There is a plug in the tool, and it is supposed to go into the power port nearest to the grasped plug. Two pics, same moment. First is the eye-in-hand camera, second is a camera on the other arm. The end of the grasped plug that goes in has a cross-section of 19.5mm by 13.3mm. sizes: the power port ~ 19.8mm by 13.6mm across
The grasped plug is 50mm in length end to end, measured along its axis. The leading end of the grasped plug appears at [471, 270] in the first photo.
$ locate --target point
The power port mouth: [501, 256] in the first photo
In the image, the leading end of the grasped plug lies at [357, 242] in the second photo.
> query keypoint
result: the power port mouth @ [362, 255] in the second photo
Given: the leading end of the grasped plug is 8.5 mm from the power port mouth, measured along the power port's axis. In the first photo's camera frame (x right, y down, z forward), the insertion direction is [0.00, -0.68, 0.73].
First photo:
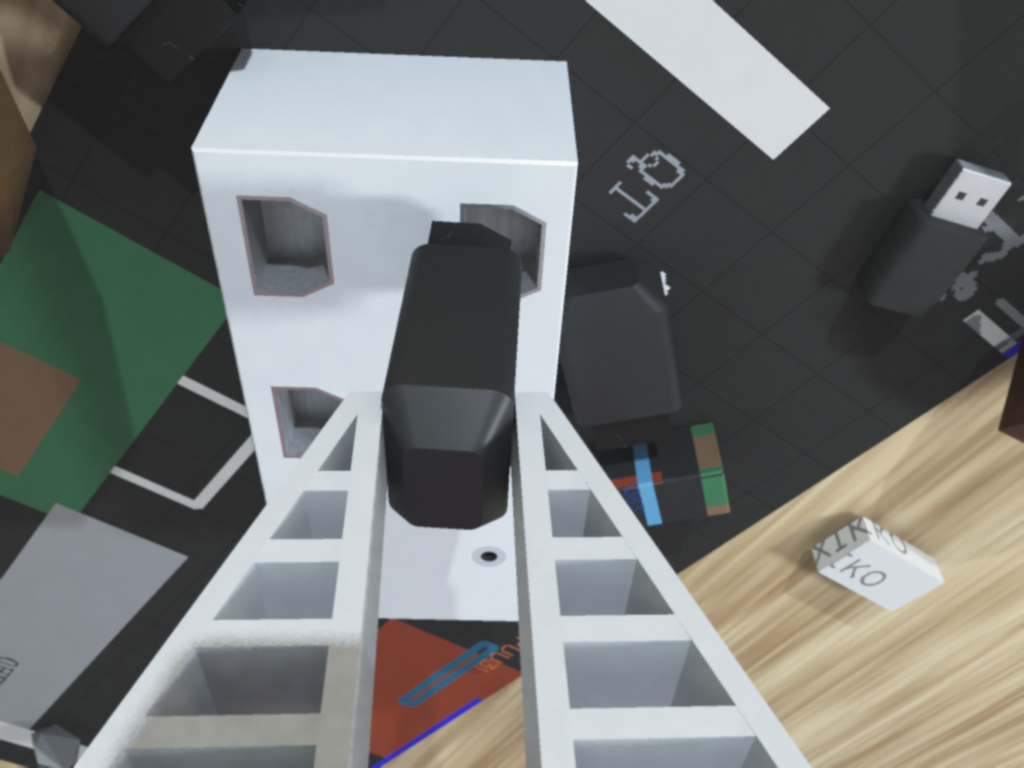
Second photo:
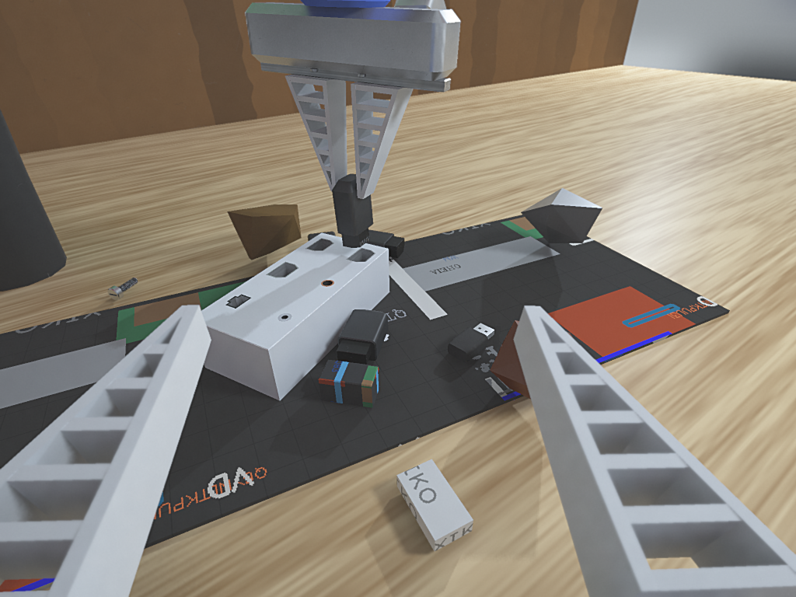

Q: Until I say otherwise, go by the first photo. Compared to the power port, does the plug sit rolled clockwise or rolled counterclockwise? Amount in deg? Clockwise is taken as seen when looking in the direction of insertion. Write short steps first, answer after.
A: Across its tip, its midline runs from [433, 268] to [510, 272]
Matched to the power port, that would run from [433, 268] to [510, 272]
So it's rolled about 0°
Answer: 0°
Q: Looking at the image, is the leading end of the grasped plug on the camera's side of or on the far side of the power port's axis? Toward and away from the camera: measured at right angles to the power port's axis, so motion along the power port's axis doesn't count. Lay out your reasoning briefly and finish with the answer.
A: The first photo: tip at [471, 270], power port at [501, 256]
The second photo: tip at [357, 242], power port at [362, 255]
Let g be the gap along the axis, d the offset away from the first photo's camera, and s the offset to the right in the first photo
s ≈ -5.2 mm
In the first photo it looks 2.5 mm out along the axis: 0.57 g + 0.82 d + 0.02 s = 2.5
In the second photo it looks 9.9 mm out along the axis: 0.88 g - 0.39 d - 0.26 s = 9.9
Solving: g = 8.5 mm, d = -2.7 mm
Answer: camera's side
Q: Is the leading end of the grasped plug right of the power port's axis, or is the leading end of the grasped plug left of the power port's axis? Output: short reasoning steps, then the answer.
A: Tip at [471, 270], power port at [501, 256]
Gap along the axis ≈ 8.5 mm
Pushed straight in, it lands at [473, 242]
Its miss has a component of 29.2 px left
Scale that way ≈ 5.58 px/mm
Offset = 29.2 / 5.58 = 5.2 mm
Answer: left
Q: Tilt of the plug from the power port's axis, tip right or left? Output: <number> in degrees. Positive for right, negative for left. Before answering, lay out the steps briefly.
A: Tip at [471, 270]
30 mm back along its center line: [456, 390]
If it were straight, that would be at [465, 390]
The difference has a component of 9.5 px left
At about 6.77 px/mm, that's 9.5 / 6.77 = 1.4 mm
Its rear end leans asin(1.4 / 30) = 3° that way, so its tip points right
Answer: 3
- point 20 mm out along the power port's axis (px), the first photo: [501, 326]
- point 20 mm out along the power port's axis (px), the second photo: [360, 231]
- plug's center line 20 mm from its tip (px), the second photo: [354, 217]
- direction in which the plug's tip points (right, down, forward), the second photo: [0.06, 0.84, 0.54]
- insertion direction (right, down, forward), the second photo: [0.02, 0.83, 0.56]
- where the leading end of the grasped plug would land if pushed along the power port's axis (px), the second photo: [358, 252]
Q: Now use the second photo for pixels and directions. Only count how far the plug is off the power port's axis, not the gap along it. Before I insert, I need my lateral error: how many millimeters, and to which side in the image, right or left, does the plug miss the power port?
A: 2.8 mm, left
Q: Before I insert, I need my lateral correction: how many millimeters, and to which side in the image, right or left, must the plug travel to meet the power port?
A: 2.8 mm, right
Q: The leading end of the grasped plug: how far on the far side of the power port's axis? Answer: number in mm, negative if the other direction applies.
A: 5.2
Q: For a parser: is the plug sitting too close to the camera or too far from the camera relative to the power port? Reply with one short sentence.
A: It is too far from the camera.
